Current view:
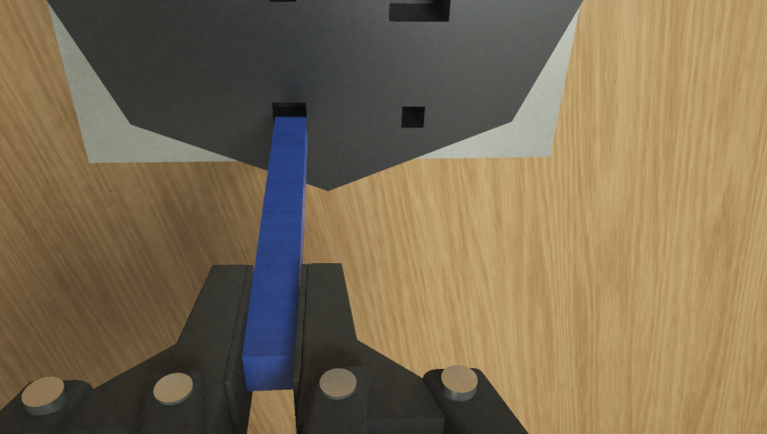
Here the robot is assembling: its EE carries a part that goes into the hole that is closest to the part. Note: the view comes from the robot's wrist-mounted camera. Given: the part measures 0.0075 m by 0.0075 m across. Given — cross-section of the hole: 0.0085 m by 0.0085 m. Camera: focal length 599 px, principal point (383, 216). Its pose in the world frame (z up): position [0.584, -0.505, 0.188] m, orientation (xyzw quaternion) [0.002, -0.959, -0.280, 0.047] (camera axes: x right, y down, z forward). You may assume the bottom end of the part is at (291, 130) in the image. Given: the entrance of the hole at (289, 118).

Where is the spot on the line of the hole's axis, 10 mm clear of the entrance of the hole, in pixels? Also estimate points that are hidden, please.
(288, 134)

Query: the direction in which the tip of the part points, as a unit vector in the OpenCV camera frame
[-0.09, -0.58, 0.81]

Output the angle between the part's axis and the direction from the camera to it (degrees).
27°

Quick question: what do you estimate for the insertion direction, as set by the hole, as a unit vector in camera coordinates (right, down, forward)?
[-0.09, -0.54, 0.84]

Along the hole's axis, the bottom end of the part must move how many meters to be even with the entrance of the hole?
0.0070 m

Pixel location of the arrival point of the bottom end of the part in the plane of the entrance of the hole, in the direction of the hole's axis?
(292, 119)

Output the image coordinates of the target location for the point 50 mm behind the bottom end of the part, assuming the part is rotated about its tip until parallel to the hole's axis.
(280, 248)

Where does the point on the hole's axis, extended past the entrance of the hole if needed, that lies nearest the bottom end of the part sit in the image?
(288, 129)

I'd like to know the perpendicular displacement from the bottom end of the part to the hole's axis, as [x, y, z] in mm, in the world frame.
[0.7, -0.3, 0.0]

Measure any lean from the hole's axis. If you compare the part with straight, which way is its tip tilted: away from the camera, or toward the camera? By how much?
Toward the camera, 3 degrees

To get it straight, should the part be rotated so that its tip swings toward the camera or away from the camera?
Away from the camera

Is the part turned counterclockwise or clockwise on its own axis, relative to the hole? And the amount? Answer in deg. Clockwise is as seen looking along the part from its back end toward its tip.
0°

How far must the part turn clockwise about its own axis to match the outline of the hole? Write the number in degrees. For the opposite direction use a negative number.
0

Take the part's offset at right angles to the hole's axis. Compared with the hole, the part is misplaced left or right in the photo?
Right

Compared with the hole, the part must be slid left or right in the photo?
Left

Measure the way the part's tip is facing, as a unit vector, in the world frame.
[0.00, -0.05, -1.00]

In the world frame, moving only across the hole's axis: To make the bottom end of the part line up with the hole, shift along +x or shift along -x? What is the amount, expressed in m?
+x, 0.0007 m

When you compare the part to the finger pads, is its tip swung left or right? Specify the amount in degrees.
left, 1°

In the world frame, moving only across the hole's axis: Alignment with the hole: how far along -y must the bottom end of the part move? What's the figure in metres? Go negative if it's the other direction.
+0.0003

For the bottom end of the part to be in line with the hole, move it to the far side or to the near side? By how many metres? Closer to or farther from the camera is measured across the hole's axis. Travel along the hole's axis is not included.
near side, 0.0002 m
